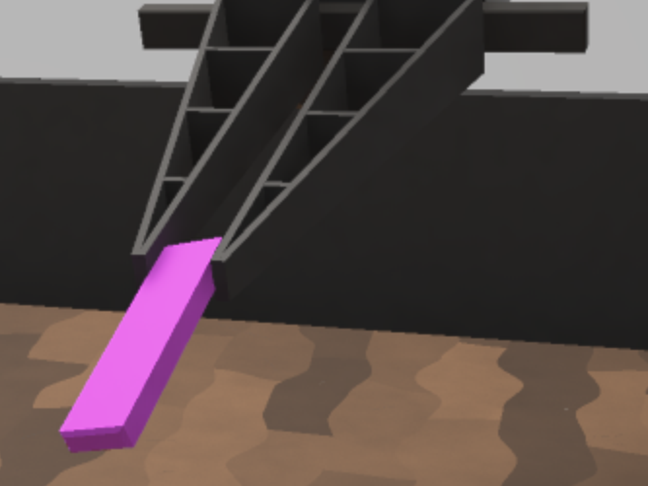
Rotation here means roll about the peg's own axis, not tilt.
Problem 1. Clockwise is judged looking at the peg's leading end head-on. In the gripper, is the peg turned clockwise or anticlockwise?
anticlockwise
